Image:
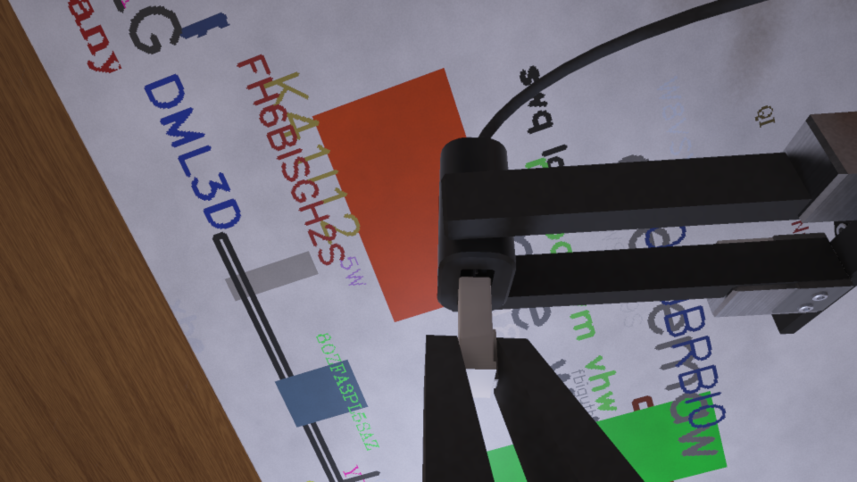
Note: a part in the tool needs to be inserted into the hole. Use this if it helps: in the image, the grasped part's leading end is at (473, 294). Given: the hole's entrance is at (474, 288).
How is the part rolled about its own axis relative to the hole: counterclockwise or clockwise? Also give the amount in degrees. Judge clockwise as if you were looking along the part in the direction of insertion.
counterclockwise, 2°

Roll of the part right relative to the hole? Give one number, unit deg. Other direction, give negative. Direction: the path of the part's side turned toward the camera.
-2

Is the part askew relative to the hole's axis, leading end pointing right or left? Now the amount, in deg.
0°

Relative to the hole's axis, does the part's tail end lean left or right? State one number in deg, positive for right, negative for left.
0

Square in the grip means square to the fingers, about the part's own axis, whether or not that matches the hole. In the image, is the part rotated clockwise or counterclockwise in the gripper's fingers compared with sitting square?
counterclockwise

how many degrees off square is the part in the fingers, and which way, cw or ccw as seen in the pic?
3° ccw

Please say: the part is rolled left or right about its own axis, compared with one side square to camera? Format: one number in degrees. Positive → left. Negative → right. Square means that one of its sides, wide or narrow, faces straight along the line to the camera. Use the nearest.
-3

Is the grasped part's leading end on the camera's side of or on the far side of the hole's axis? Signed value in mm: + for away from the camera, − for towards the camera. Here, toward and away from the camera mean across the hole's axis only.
3

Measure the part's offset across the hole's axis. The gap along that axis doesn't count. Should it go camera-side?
Yes.

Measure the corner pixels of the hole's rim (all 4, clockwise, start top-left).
(460, 268), (495, 269), (487, 306), (456, 305)

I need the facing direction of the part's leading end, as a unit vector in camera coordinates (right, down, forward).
[0.03, -0.83, 0.56]

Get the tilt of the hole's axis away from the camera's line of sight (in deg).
61°

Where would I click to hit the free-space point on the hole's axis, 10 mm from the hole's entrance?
(475, 321)

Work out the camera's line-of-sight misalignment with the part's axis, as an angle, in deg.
62°

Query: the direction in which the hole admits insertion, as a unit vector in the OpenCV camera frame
[0.03, -0.83, 0.56]

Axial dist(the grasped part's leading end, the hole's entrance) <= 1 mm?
yes

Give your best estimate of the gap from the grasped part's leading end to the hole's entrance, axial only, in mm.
0 mm

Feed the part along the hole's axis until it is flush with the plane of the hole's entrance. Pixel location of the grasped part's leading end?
(473, 293)

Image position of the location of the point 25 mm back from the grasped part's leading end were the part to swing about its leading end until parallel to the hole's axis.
(475, 380)
